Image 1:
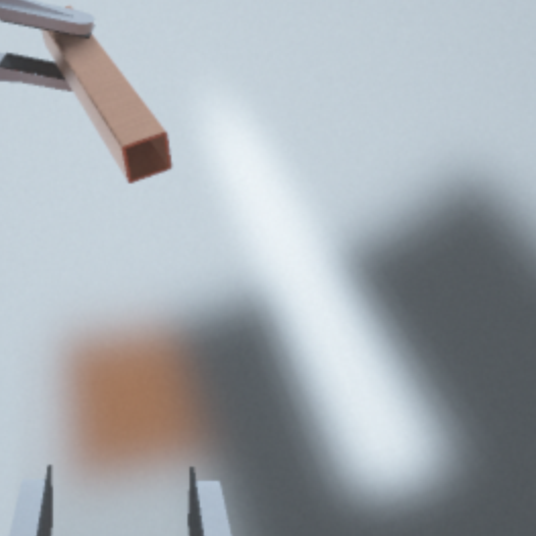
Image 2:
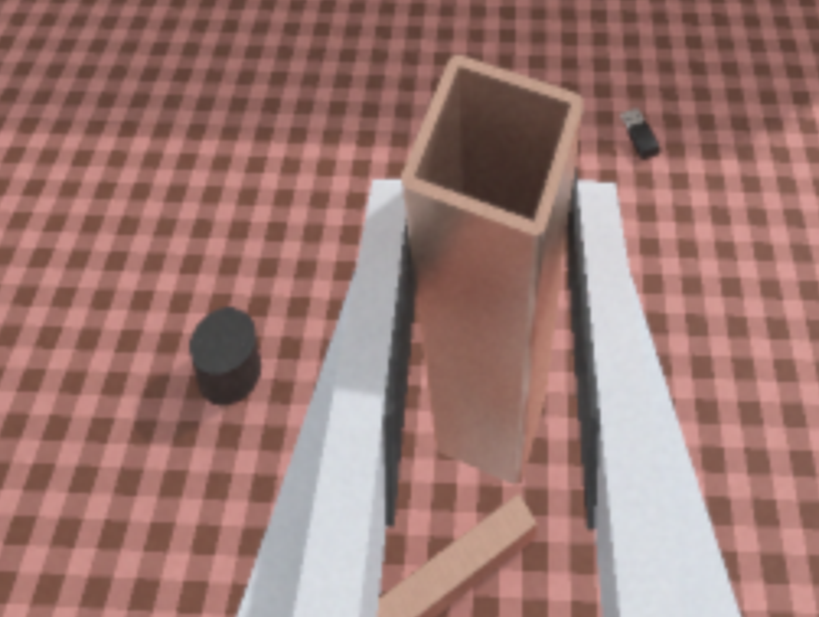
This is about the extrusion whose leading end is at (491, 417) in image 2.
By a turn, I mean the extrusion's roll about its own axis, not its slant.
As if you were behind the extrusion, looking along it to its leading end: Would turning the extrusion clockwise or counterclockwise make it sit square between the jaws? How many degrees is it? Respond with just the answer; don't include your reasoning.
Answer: Counterclockwise, 19°

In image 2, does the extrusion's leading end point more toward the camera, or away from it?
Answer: Away

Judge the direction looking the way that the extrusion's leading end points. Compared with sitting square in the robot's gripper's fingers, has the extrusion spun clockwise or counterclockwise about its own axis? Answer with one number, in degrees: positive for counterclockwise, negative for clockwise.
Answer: -19

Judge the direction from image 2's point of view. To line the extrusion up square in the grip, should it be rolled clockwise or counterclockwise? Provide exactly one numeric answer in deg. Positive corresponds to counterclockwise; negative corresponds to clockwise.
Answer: 19
